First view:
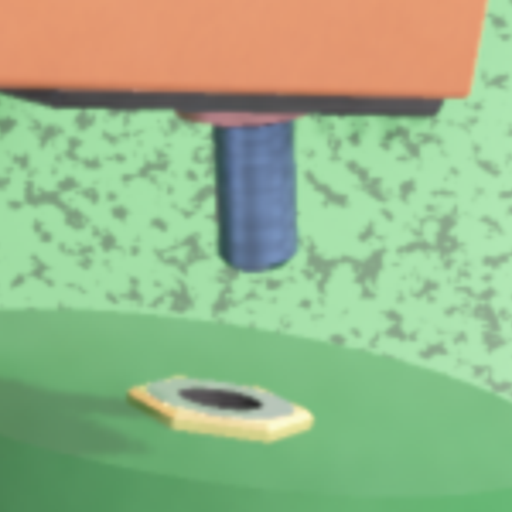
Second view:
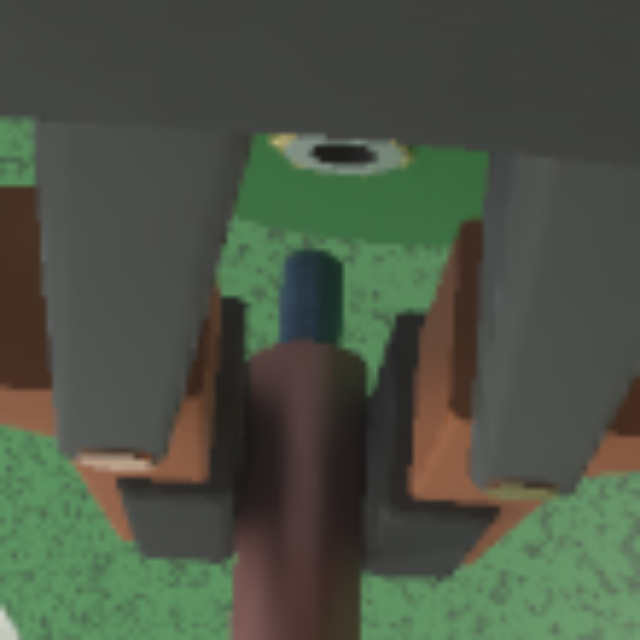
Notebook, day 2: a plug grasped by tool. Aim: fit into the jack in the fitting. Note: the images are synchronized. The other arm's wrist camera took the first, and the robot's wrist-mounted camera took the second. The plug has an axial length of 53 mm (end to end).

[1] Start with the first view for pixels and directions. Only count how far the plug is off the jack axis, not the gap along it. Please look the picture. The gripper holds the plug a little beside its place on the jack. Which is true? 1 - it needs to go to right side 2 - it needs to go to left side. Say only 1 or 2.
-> 2

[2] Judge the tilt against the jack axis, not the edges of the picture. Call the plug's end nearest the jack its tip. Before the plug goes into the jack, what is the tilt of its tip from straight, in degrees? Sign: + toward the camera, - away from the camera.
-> -9°

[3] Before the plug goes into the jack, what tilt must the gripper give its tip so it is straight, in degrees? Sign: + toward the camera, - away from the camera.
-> +9°

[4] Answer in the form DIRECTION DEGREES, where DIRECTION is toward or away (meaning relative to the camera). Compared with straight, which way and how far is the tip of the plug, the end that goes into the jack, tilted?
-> away 9

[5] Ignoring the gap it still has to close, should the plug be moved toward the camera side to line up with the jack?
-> No

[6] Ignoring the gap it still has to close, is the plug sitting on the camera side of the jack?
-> Yes

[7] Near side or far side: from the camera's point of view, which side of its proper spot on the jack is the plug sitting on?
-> Near side

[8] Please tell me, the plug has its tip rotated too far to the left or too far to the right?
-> Too far to the right.
